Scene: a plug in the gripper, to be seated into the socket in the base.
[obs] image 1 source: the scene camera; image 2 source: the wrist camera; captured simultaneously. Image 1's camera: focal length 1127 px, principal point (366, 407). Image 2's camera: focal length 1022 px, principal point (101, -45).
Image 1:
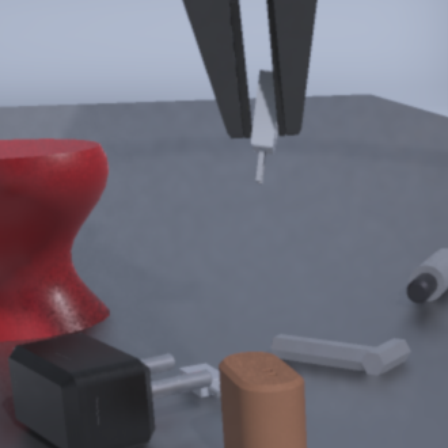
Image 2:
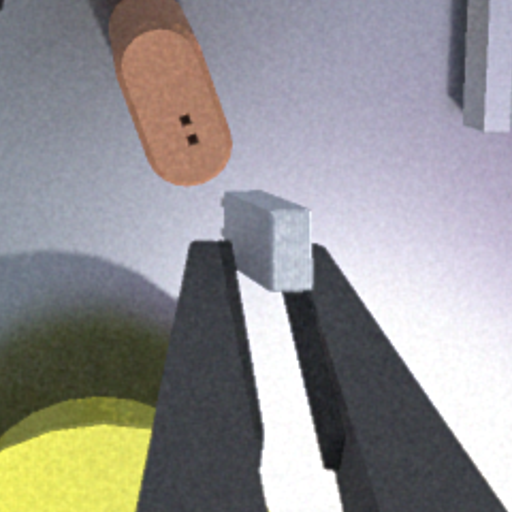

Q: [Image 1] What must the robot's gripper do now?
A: Tilt the plug's back end 10° left and 16° towards the camera, pivoting on its leading end. Roll it 21° counterclockwise, as seen from its back end. Move the plug 3.8 mm towards the camera. Then slide it straight in.
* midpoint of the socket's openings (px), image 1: (270, 372)
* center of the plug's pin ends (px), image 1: (259, 182)
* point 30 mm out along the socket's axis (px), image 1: (263, 233)
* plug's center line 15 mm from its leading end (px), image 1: (267, 109)
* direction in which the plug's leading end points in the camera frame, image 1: [-0.12, 0.99, 0.05]
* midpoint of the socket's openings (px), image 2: (189, 129)
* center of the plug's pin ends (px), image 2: (224, 216)
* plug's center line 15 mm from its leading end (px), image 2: (267, 238)
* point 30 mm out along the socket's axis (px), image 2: (216, 210)
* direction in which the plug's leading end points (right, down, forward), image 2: [-0.19, 0.09, 0.98]
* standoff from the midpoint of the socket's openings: 40.0 mm
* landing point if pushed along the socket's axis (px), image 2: (186, 107)
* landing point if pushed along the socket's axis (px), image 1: (268, 367)
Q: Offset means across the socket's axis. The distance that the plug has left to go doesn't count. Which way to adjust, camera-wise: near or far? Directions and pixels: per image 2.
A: Far.
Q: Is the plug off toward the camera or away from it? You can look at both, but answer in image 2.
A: toward
